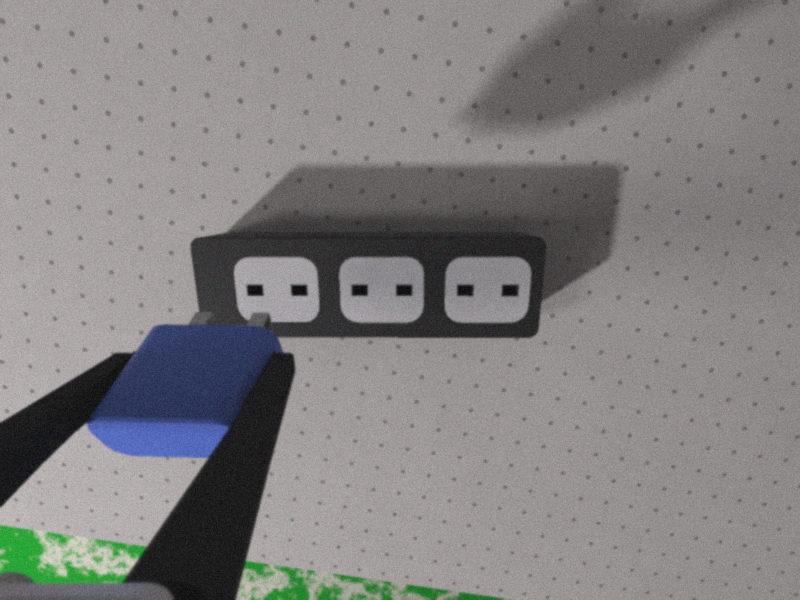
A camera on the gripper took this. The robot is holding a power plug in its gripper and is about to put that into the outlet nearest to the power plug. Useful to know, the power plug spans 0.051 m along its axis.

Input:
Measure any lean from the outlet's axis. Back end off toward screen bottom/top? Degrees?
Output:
Toward screen bottom, 28.4°

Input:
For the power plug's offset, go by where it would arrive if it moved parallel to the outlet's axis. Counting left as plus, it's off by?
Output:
2.4 mm

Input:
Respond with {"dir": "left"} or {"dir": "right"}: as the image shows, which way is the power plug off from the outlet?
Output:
{"dir": "left"}
